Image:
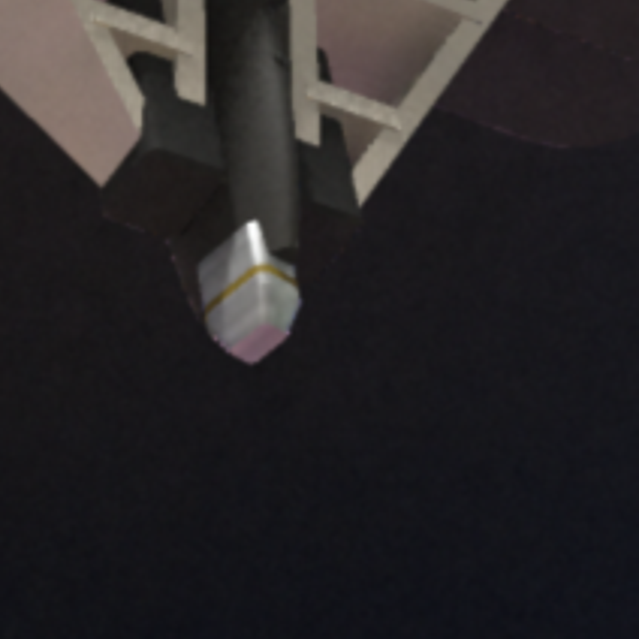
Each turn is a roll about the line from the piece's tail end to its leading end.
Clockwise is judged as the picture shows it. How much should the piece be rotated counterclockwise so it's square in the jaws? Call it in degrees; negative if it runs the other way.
+12

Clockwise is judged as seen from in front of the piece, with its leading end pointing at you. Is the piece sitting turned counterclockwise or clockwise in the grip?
clockwise

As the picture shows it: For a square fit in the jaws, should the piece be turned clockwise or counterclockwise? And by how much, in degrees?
12° counterclockwise
